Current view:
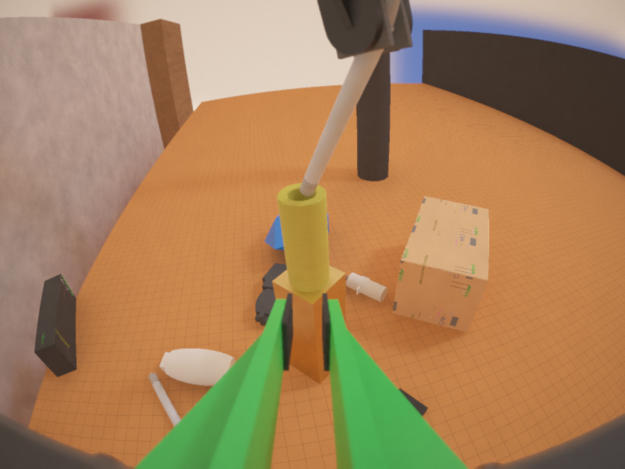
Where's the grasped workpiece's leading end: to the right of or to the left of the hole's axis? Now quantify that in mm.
2.5 mm right
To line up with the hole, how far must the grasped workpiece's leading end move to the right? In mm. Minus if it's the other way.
-2.5
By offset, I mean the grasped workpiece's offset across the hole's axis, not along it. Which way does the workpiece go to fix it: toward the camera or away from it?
Away from the camera, 4.2 mm.
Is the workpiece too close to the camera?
Yes.
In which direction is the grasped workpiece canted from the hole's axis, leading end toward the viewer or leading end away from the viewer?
Away
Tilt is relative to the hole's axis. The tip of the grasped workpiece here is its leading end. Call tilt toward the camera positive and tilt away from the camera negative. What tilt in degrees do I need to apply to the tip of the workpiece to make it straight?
+28°
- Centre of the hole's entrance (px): x=301, y=193
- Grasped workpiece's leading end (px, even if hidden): x=306, y=191
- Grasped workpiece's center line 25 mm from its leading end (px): x=321, y=157
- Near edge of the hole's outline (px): x=301, y=200
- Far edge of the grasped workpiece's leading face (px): x=306, y=186
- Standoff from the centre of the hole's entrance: 3.1 mm
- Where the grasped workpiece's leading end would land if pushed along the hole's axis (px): x=306, y=196
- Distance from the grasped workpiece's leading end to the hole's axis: 4.9 mm
